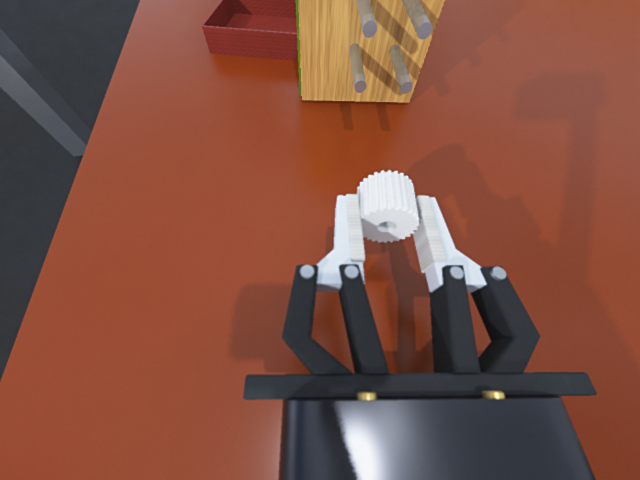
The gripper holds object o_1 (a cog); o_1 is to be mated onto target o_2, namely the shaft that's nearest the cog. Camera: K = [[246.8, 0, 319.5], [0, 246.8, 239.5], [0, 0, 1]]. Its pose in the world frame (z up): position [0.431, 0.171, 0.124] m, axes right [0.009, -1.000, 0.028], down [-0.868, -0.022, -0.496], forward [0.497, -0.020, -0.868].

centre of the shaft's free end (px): (360, 86)
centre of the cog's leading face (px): (384, 191)
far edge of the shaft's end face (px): (361, 92)
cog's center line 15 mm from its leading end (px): (386, 217)
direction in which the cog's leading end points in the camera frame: [0.08, -0.84, 0.53]
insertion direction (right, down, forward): [-0.01, -0.87, 0.50]
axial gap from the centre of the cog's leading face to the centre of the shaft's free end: 81.8 mm
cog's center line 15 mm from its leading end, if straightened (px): (389, 218)

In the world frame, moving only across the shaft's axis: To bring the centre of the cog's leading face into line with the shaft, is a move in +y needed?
yes

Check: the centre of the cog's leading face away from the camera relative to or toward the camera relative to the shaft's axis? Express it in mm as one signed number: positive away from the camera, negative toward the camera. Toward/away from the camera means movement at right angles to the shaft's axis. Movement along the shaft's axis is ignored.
2.8

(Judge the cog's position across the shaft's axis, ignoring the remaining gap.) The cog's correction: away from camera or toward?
Toward the camera.

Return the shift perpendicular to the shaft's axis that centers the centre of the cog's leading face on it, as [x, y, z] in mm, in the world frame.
[-0.1, 3.9, 1.6]

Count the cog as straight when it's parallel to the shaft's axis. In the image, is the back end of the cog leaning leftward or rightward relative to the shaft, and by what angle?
Leftward, 4.2°

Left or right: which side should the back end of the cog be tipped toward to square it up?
Right

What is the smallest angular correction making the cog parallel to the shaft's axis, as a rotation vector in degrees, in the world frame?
[0, -2, 5]

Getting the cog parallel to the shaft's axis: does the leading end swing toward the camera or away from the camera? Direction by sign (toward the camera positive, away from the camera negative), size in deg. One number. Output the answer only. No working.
3.9

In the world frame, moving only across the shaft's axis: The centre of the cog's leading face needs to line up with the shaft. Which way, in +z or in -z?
+z
